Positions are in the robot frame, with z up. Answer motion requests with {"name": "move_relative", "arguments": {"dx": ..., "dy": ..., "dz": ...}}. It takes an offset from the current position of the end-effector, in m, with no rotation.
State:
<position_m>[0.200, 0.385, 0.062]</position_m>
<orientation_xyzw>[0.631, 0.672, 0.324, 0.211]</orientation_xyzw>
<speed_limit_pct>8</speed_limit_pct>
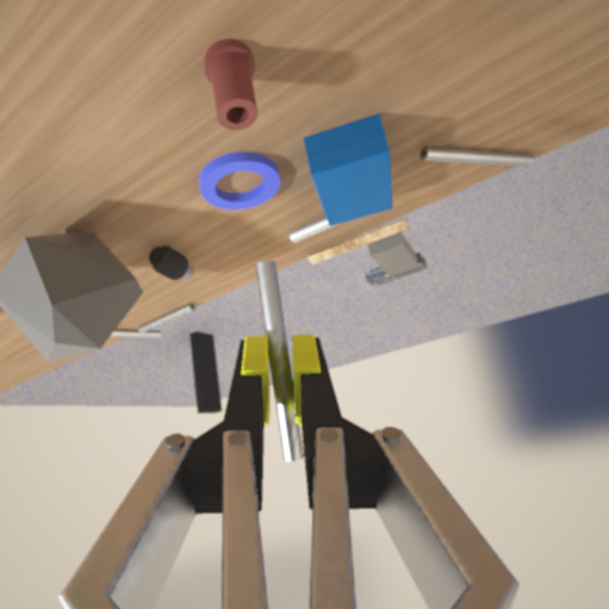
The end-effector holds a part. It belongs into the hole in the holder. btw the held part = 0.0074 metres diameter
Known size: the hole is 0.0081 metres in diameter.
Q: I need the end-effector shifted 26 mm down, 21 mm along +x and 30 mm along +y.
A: {"name": "move_relative", "arguments": {"dx": 0.021, "dy": 0.030, "dz": -0.026}}
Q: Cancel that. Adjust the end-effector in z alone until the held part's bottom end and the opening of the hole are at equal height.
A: {"name": "move_relative", "arguments": {"dx": 0.000, "dy": 0.000, "dz": -0.051}}
